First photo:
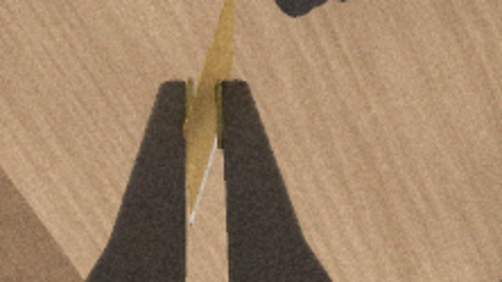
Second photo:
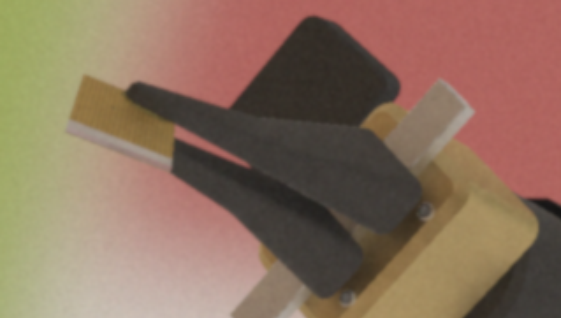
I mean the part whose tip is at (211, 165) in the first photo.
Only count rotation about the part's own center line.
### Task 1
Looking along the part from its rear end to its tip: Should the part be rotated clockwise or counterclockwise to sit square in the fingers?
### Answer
counterclockwise
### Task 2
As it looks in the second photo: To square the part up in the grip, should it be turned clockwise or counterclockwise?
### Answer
clockwise
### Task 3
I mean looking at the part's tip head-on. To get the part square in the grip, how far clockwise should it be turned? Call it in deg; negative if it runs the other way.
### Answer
18
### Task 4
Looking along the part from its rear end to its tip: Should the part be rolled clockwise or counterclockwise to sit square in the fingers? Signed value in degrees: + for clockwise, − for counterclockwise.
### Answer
-18
